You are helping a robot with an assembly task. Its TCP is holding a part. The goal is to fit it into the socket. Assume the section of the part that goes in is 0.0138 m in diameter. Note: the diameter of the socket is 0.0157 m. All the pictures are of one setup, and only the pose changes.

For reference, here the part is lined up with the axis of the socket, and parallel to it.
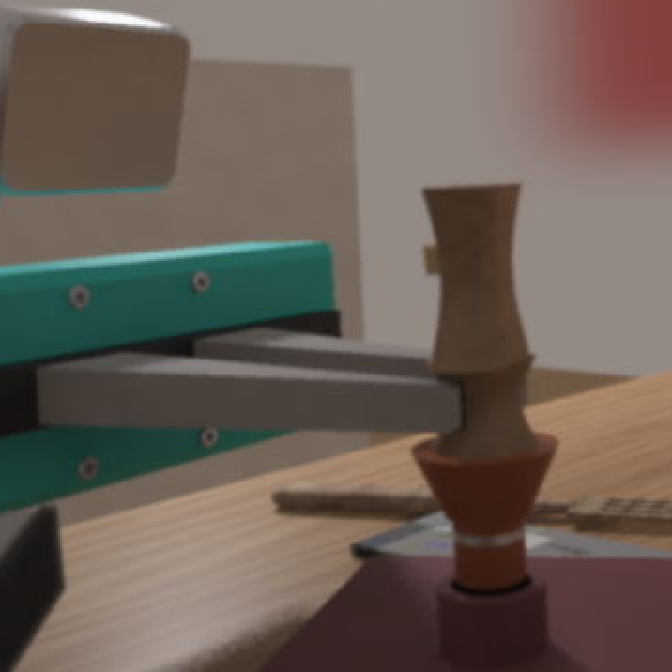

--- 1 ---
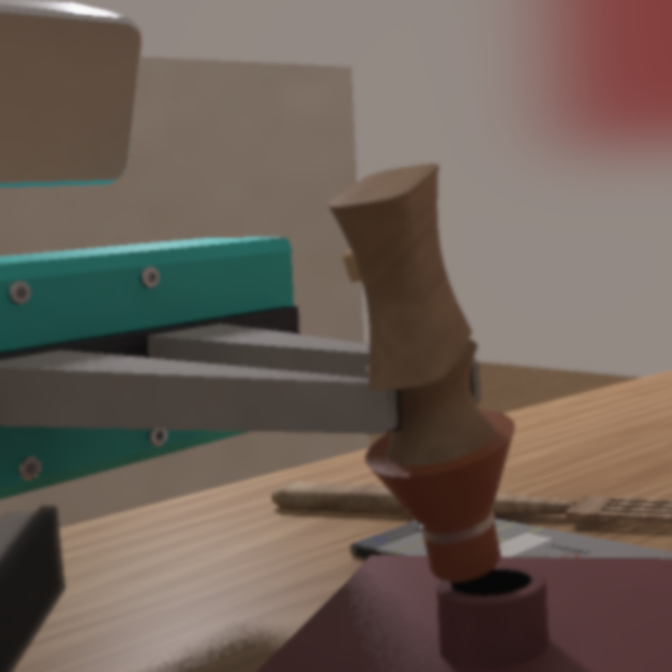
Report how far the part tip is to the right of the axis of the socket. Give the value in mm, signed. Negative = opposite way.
-5

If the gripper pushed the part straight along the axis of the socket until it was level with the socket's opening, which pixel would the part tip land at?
[467, 583]

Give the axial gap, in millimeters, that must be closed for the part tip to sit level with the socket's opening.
4 mm

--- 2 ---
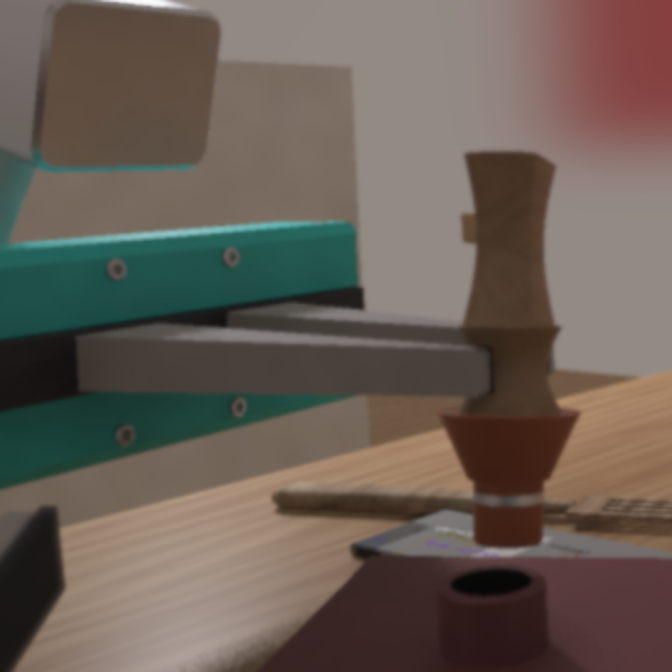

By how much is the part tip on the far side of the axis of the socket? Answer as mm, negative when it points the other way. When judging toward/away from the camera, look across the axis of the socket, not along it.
5

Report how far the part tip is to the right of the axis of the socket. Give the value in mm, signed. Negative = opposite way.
4

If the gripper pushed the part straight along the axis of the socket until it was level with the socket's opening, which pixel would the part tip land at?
[509, 572]

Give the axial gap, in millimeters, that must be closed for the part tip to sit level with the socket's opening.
6 mm

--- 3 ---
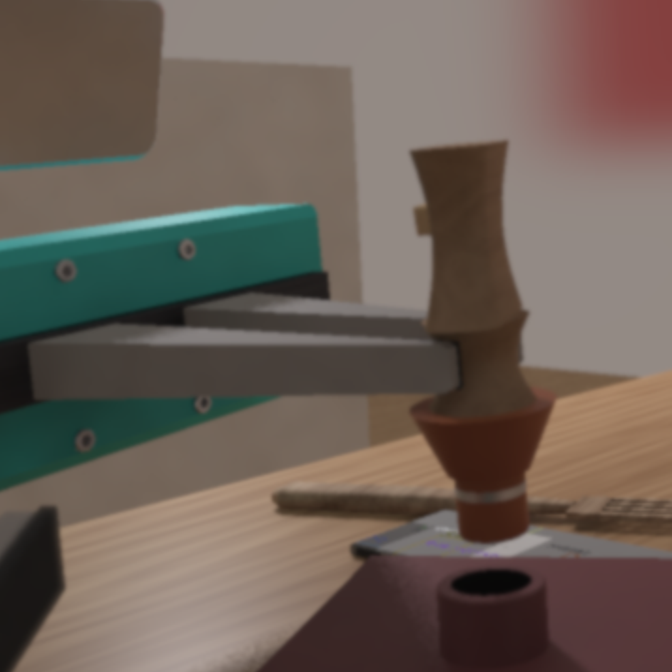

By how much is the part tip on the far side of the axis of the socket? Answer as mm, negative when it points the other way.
3

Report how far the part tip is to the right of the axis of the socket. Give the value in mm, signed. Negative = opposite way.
1

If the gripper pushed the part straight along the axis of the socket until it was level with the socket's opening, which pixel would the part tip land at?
[496, 577]

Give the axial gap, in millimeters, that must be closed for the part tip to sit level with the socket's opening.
9 mm
